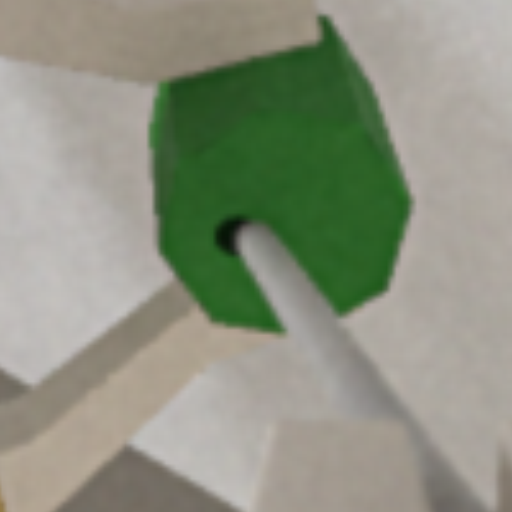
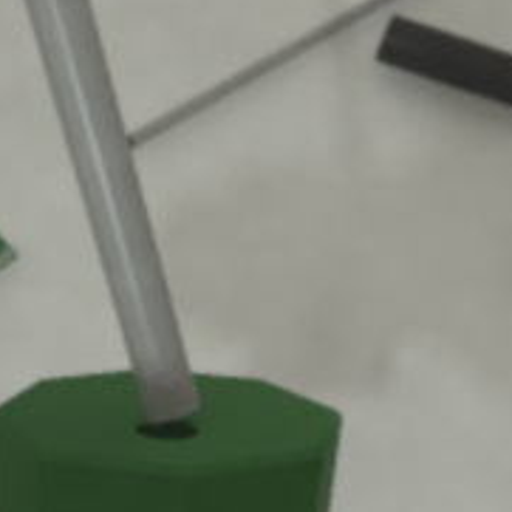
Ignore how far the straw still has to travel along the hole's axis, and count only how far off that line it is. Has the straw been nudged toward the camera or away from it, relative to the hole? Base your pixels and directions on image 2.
Away from it
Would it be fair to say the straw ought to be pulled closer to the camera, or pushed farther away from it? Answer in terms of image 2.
pulled
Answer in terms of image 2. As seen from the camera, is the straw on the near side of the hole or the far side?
far
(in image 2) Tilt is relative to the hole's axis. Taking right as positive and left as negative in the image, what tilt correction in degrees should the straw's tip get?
-19°
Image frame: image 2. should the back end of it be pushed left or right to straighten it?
right
